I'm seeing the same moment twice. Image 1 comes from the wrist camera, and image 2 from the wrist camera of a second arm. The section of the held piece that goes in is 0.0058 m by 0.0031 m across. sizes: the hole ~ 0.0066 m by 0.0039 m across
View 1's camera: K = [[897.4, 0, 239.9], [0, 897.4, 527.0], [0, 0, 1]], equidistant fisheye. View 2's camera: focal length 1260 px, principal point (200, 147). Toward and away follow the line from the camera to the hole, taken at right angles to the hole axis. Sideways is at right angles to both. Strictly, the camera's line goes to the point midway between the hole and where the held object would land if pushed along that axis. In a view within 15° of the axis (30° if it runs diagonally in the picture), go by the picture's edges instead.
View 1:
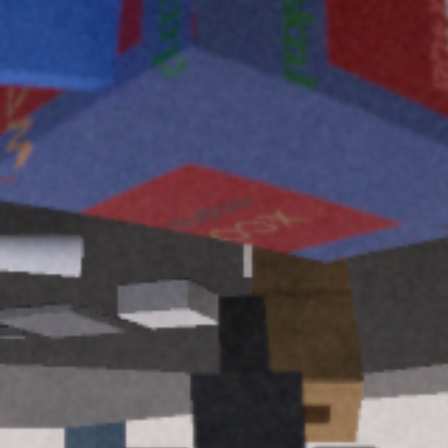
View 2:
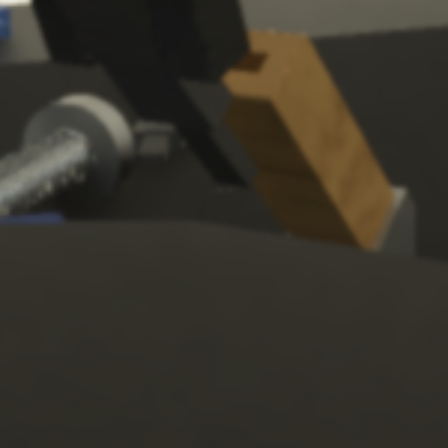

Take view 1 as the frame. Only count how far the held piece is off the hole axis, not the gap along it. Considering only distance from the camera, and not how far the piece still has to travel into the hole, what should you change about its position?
Move it farther from the camera

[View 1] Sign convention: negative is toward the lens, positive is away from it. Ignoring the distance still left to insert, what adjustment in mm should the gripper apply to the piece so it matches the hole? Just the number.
20

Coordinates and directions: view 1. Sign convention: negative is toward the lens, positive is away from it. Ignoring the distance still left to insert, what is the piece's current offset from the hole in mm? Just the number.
-20

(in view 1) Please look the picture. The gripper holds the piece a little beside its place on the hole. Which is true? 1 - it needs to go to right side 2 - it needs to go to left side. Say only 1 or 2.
1

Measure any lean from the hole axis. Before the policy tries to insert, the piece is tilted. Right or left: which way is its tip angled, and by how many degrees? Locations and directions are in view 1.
Left, 2 degrees
